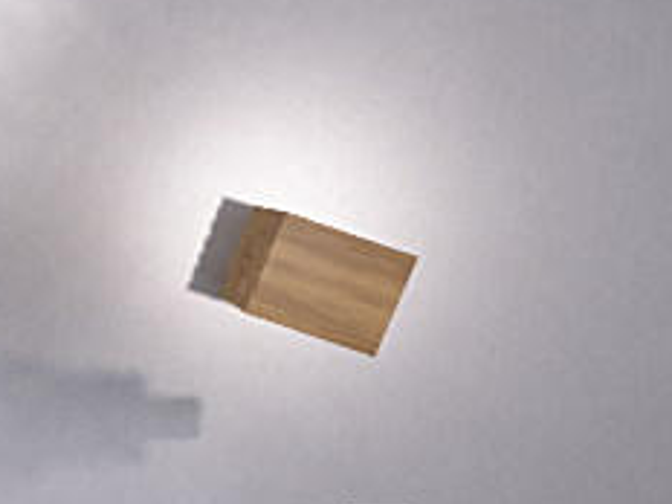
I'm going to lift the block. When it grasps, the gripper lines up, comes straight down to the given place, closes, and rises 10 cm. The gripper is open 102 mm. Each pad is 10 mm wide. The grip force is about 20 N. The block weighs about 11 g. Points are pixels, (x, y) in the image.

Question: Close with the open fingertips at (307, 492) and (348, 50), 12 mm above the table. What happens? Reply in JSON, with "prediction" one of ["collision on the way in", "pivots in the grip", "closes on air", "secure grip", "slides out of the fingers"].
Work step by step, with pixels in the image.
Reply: Way in: clear.
The fingers overlap it by 13 mm from their tips.
Width at the pads: 26 mm
Once gripped, the pads press on it about 10° from head-on.
Weight: about 11 g
Center of mass: (311, 277), 4 mm horizontally from the middle of where it's gripped
The pads can hold that.
Answer: {"prediction": "secure grip"}
